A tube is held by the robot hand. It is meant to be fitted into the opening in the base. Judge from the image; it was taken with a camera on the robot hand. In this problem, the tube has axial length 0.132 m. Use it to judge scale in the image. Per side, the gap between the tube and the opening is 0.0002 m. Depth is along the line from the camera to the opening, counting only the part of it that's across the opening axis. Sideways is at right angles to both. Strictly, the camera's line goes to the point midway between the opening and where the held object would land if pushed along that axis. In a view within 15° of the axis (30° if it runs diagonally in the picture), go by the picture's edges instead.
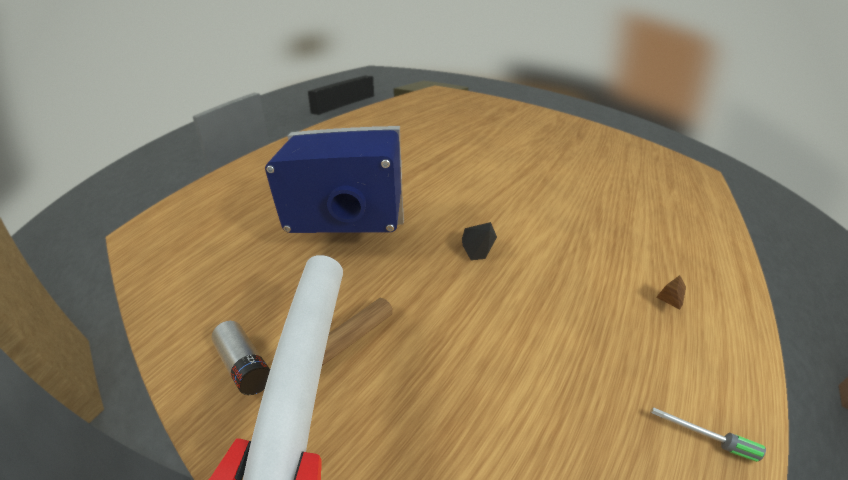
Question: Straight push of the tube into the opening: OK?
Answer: Yes. It's lined up and straight, so slide it straight in.
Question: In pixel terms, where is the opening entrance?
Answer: (345, 206)
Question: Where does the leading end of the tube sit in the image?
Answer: (324, 269)
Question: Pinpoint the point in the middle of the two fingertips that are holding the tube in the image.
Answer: (277, 448)
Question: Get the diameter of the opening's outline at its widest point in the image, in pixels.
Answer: 30 px
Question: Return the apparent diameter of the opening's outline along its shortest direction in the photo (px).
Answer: 25 px
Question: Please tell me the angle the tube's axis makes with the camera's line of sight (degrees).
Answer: 47°
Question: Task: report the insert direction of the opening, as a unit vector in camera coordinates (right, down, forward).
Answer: [0.00, -0.63, 0.78]
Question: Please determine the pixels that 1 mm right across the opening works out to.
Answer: 1.3
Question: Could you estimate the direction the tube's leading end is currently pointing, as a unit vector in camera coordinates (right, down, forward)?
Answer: [0.00, -0.63, 0.77]
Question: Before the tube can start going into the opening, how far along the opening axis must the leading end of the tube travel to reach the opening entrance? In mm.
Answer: 67.4 mm
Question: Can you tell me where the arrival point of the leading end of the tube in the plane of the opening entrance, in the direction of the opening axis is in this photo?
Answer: (345, 206)
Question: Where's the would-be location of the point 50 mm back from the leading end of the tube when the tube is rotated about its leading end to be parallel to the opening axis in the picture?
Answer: (303, 340)
